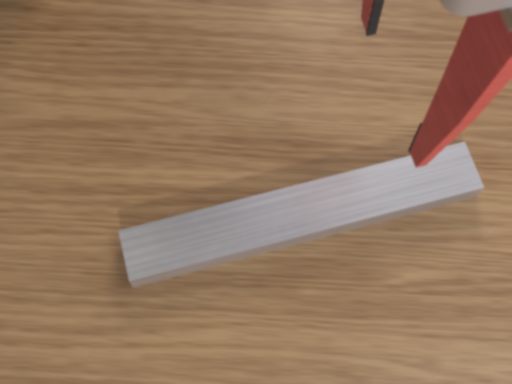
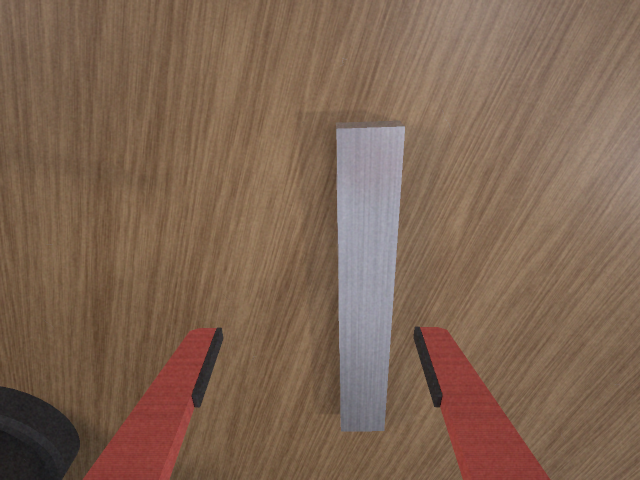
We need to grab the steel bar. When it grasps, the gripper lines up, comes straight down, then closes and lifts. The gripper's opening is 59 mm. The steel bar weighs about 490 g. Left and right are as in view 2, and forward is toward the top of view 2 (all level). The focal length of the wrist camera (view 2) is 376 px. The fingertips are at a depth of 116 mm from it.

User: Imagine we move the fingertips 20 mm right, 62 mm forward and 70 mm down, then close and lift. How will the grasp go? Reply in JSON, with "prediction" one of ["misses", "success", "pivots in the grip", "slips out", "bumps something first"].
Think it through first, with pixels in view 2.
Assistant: Open fingertips: (297, 92) and (445, 90)
Their height above the table: 4 mm
Way in: clear.
Between the pads: nothing. They close 10 mm to the side of it.
Answer: {"prediction": "misses"}

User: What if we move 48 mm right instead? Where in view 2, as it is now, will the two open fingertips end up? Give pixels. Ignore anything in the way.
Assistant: (378, 333) and (571, 332)

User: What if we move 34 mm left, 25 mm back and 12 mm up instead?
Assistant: (115, 419) and (303, 419)
